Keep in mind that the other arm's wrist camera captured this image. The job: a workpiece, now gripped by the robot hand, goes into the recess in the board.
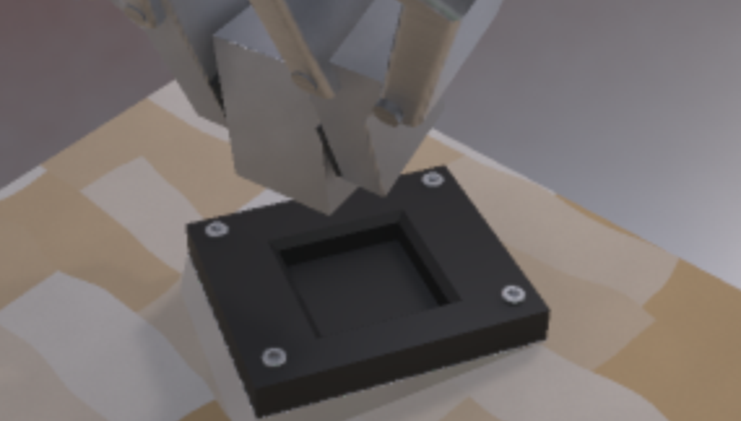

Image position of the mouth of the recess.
(362, 270)
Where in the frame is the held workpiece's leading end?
(316, 161)
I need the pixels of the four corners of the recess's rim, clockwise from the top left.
(278, 244), (398, 215), (450, 297), (321, 330)
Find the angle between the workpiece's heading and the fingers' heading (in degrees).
18 deg
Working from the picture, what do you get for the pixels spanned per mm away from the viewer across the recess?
3.2
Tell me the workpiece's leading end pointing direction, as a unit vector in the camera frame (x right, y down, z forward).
[0.09, 0.77, 0.63]
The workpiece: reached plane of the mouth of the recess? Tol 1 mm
no
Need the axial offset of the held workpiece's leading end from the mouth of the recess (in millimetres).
31.4 mm
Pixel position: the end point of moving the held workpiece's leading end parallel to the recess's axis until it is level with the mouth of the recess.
(318, 285)
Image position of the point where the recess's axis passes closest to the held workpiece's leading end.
(363, 147)
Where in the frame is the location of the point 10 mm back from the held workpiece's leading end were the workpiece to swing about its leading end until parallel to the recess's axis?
(316, 118)
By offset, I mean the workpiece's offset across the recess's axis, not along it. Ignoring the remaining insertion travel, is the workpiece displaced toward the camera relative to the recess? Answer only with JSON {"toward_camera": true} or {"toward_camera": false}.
{"toward_camera": true}
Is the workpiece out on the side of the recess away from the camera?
No
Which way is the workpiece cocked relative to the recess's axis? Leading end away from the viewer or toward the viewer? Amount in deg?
away, 4 deg
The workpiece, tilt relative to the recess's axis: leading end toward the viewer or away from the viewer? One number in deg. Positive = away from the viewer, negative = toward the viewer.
+4
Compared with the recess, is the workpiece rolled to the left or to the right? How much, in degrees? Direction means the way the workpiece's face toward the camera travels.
right, 34 deg
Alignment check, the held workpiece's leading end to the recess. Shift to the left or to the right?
right
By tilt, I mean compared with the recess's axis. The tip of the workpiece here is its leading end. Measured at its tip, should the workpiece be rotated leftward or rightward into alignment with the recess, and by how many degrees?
Leftward, 4°
